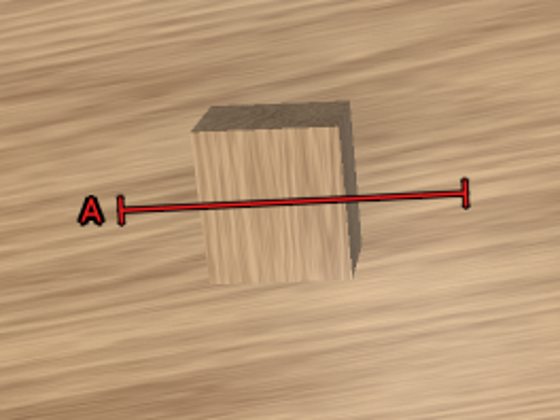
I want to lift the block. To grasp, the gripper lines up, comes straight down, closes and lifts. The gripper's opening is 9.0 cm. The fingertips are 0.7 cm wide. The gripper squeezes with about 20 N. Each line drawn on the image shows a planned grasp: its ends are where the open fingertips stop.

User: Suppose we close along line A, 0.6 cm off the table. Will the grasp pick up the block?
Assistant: Yes.
